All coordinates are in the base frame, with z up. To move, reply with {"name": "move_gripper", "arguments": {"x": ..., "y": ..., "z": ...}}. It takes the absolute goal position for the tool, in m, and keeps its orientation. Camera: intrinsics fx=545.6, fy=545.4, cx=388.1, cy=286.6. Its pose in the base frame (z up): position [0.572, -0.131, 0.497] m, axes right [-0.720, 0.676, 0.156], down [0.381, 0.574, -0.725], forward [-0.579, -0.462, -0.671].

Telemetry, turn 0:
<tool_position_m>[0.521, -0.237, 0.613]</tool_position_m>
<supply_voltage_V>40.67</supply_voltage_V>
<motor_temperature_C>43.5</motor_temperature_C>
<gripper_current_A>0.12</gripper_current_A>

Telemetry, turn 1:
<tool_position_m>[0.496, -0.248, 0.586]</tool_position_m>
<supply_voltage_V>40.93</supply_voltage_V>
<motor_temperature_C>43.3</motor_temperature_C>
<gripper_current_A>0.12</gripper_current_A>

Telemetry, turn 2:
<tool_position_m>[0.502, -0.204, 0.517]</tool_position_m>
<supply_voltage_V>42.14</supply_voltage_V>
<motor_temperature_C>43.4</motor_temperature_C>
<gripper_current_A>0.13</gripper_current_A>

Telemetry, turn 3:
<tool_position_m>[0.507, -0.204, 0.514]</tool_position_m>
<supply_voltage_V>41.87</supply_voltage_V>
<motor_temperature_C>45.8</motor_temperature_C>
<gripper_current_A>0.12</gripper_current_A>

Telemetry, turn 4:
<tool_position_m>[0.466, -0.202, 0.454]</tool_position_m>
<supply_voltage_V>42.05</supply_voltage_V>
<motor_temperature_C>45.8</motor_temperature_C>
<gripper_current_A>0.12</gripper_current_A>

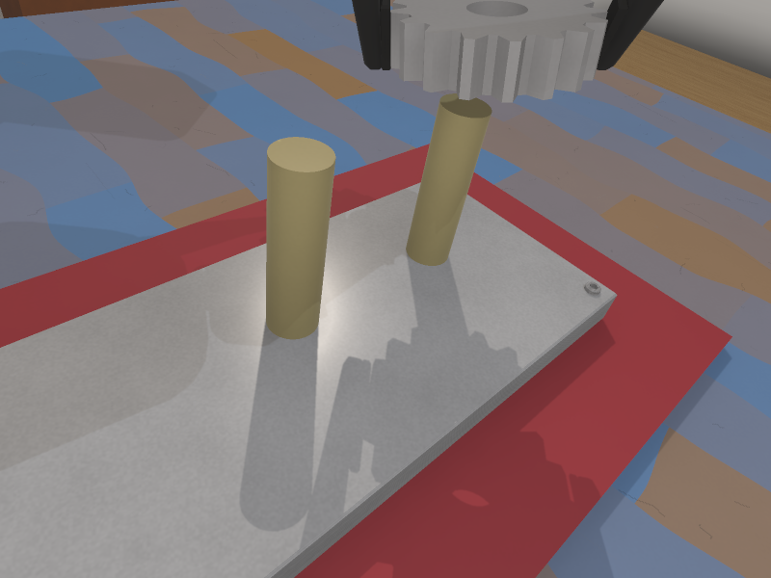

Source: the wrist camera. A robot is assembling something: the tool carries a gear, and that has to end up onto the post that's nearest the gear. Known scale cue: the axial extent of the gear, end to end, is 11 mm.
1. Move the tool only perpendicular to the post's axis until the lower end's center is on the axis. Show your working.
Now at [0.466, -0.202, 0.454]
Move by [0.002, -0.002, 0.000]
x: 0.466 + 0.002 = 0.468
y: -0.202 - 0.002 = -0.204
z: 0.454 + 0.000 = 0.454
Answer: {"name": "move_gripper", "arguments": {"x": 0.468, "y": -0.204, "z": 0.454}}
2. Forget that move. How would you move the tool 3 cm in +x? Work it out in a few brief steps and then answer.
Now at [0.466, -0.202, 0.454]
Move by [0.030, 0.000, 0.000]
x: 0.466 + 0.030 = 0.496
y: -0.202 + 0.000 = -0.202
z: 0.454 + 0.000 = 0.454
Answer: {"name": "move_gripper", "arguments": {"x": 0.496, "y": -0.202, "z": 0.454}}
